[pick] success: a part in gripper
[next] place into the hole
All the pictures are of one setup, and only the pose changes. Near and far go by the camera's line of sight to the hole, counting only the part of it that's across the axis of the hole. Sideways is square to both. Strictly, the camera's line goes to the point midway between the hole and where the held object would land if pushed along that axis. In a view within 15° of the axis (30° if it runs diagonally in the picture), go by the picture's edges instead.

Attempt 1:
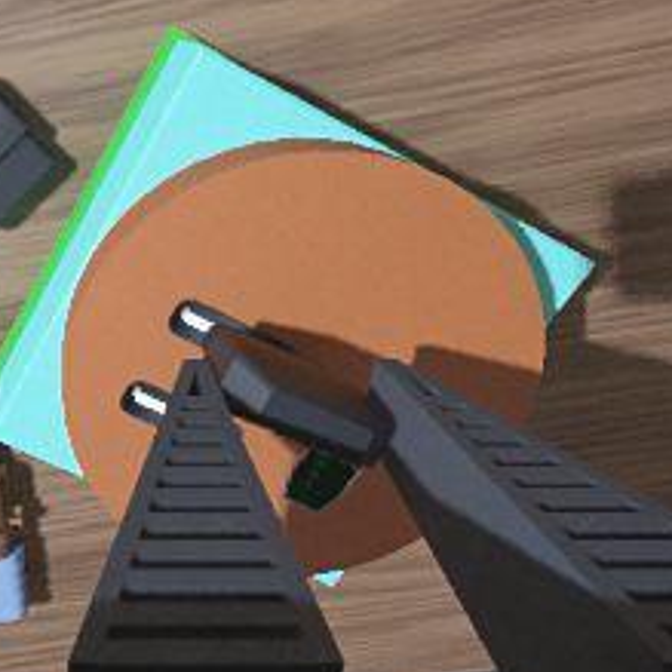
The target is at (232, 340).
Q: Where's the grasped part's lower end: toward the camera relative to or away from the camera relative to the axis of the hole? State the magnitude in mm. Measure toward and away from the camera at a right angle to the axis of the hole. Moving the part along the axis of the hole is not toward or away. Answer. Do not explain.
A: away, 6.0 mm

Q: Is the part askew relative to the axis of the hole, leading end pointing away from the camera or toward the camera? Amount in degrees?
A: away, 7°

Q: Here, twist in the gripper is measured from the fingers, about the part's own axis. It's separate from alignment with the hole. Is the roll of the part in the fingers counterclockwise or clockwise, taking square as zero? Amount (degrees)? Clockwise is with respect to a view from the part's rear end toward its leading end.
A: clockwise, 23°
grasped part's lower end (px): (264, 360)
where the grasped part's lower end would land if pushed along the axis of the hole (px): (260, 354)

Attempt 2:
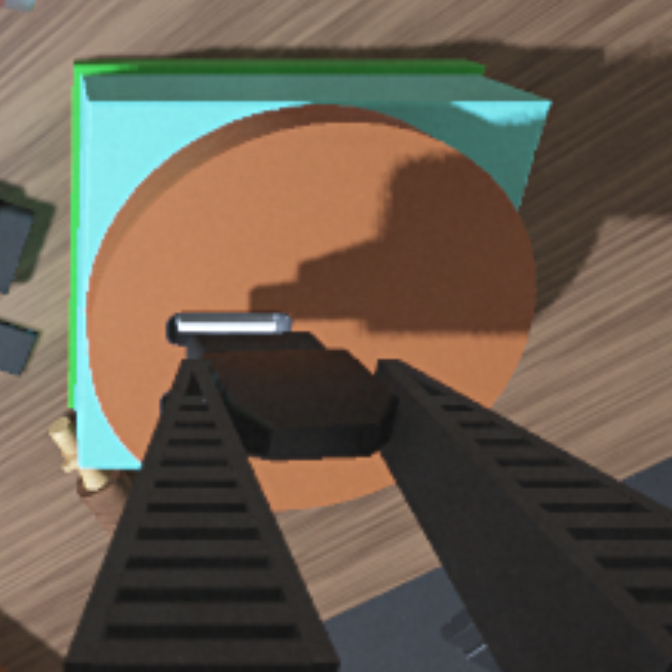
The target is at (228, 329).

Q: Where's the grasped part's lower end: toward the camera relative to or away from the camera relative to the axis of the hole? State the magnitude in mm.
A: toward, 4.8 mm

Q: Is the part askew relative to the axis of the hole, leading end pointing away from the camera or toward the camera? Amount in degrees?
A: away, 1°

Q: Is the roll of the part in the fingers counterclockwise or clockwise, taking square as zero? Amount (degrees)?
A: clockwise, 1°
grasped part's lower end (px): (250, 348)
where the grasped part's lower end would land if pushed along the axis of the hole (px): (231, 308)

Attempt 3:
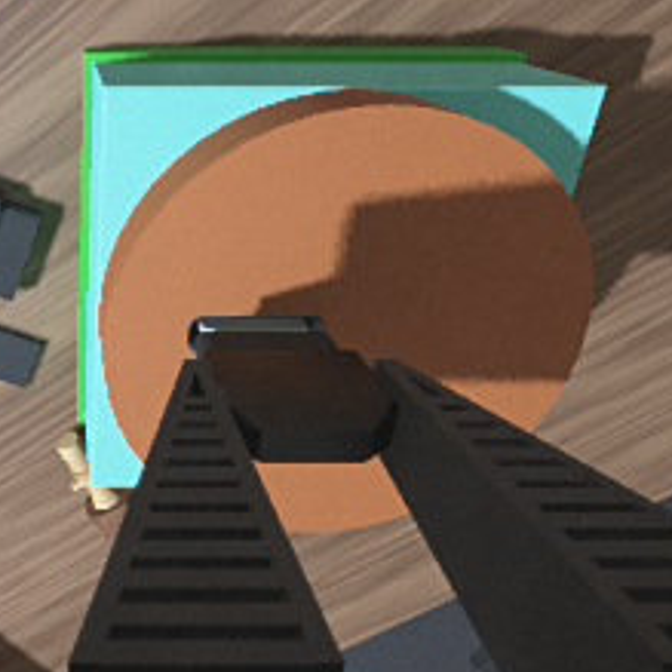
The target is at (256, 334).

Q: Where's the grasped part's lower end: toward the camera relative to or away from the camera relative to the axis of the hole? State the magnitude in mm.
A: 0.0 mm

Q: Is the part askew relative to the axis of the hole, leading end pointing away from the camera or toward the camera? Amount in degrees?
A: 0°

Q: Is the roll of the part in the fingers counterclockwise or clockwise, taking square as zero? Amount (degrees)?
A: 0°
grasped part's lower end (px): (261, 344)
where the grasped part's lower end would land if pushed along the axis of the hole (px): (256, 334)

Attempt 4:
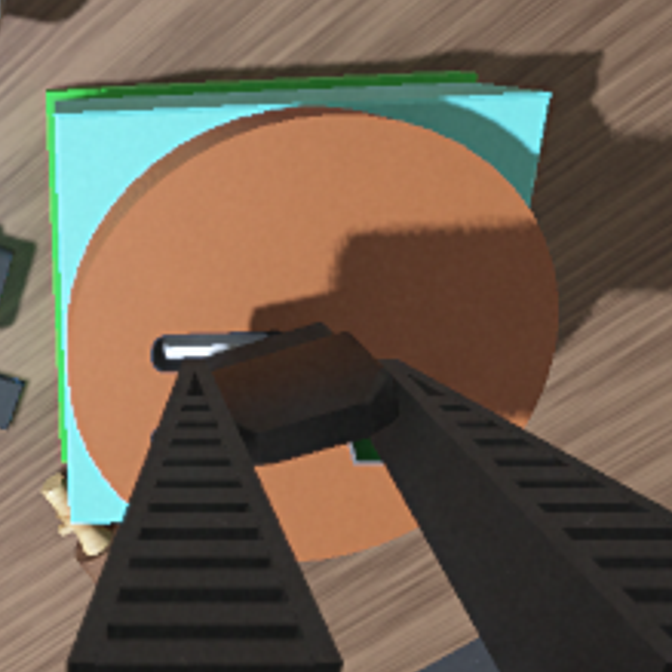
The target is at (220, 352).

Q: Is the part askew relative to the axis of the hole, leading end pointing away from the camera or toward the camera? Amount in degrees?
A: away, 3°

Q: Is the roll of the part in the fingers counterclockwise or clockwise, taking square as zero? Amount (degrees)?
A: counterclockwise, 19°
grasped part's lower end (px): (264, 355)
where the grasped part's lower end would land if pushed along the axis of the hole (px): (261, 351)

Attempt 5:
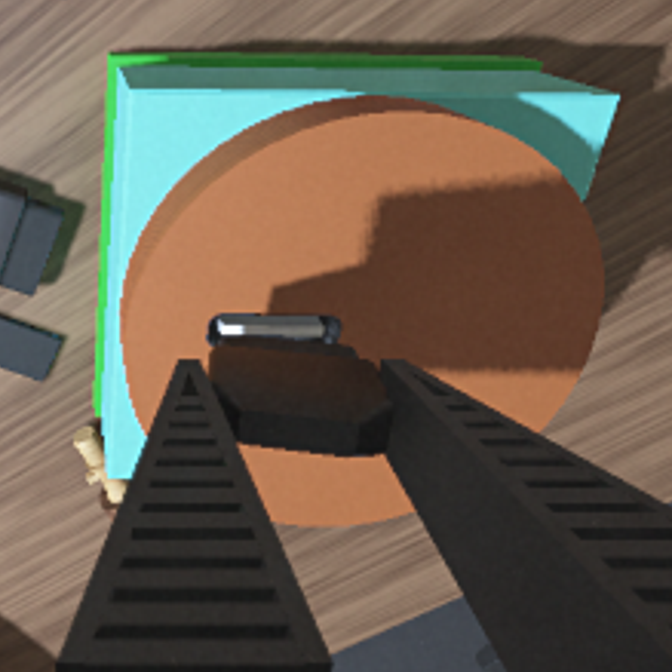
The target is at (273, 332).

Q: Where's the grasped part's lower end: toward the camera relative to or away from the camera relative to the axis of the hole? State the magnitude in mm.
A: away, 0.3 mm

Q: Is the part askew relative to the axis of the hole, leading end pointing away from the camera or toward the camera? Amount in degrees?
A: away, 13°

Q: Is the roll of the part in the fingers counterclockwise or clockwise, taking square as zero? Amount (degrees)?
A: clockwise, 1°
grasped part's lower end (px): (285, 355)
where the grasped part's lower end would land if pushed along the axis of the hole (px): (273, 333)

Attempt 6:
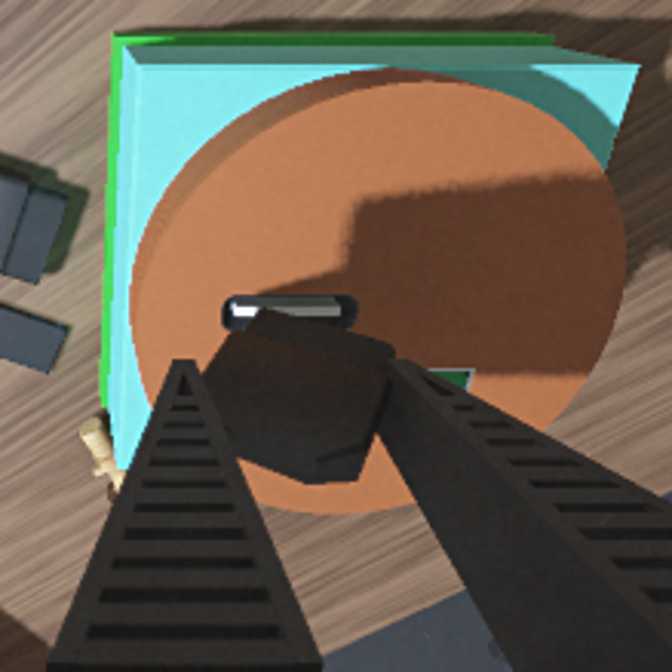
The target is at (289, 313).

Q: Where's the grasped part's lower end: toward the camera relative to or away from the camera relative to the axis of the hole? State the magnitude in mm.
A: away, 2.6 mm

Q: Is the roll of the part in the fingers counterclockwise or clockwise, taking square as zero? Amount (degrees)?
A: counterclockwise, 4°
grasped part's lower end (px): (322, 337)
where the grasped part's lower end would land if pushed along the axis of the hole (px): (306, 315)

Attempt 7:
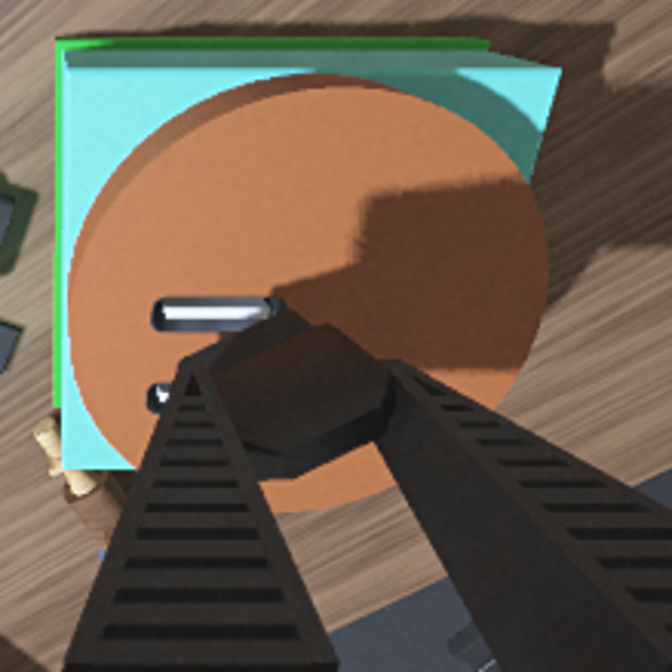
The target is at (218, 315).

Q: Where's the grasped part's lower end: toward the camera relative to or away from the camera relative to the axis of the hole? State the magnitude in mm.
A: away, 3.6 mm

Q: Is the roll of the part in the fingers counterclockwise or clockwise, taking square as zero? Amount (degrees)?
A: counterclockwise, 21°
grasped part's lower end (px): (237, 347)
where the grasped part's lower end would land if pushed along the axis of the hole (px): (228, 326)

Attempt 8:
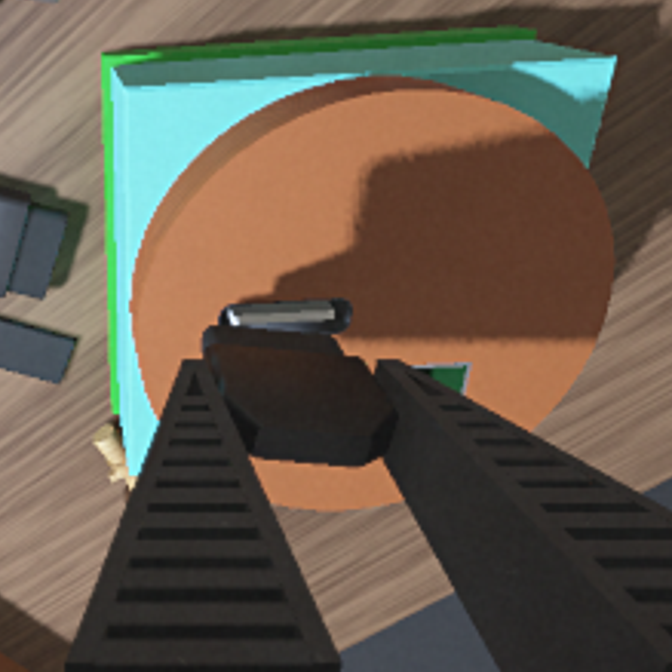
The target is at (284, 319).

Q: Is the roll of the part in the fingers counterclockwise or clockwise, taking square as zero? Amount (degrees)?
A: clockwise, 4°
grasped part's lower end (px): (268, 344)
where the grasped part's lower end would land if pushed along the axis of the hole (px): (255, 321)
